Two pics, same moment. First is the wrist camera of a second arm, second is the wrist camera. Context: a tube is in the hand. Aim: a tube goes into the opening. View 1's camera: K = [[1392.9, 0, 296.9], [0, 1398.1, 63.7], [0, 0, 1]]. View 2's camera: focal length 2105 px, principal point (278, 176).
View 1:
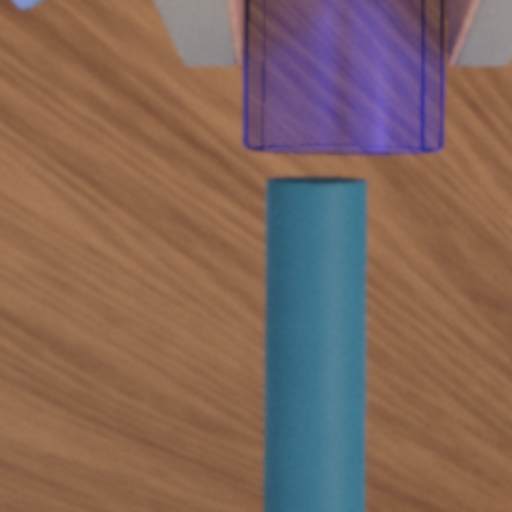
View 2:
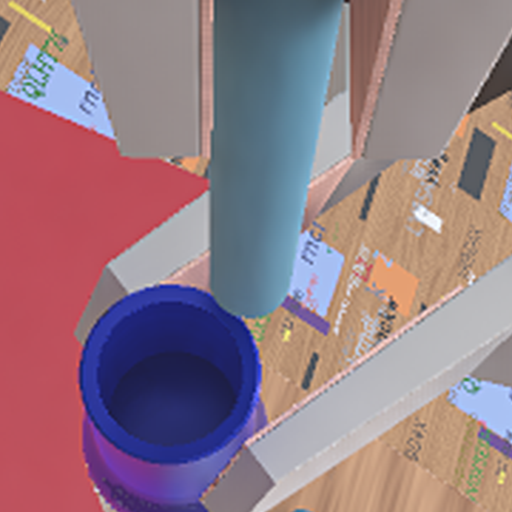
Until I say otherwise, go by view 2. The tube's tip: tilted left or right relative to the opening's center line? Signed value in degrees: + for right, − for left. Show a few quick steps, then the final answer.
Tip at (249, 277)
50 mm back along its center line: (262, 152)
If it were straight, that would be at (262, 152)
The difference has a component of 0.0 px right
At about 11.54 px/mm, that's 0.0 / 11.54 = 0.0 mm
Its tail end leans asin(0.0 / 50) = 0° that way
Final answer: 0
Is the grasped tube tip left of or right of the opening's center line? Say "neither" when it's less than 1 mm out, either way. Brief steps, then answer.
Tip at (249, 277), opening at (170, 373)
Gap along the axis ≈ 2.1 mm
Pushed straight in, it lands at (249, 281)
Its miss has a component of 78.5 px right
Scale that way ≈ 9.11 px/mm
Offset = 78.5 / 9.11 = 8.6 mm
Final answer: right
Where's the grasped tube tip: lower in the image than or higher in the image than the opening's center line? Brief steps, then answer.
Tip at (249, 277), opening at (170, 373)
Gap along the axis ≈ 2.1 mm
Pushed straight in, it lands at (249, 281)
Its miss has a component of 91.9 px up in the image
Scale that way ≈ 8.96 px/mm
Offset = 91.9 / 8.96 = 10.3 mm
Final answer: higher
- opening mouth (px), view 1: (343, 149)
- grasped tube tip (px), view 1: (316, 180)
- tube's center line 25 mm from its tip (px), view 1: (314, 460)
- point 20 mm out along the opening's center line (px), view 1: (341, 352)
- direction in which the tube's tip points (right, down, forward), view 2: [-0.03, 0.26, 0.96]
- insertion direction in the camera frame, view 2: [-0.03, 0.26, 0.96]
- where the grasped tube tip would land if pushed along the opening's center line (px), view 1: (316, 156)
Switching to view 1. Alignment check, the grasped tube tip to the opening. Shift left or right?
right
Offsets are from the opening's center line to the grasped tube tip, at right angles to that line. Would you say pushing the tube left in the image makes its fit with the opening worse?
Yes
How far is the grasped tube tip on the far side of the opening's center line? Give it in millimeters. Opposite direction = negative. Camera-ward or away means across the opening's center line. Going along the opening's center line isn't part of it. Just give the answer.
-13.2
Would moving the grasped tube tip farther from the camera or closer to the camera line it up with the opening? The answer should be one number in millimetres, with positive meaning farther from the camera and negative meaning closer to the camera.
13.2
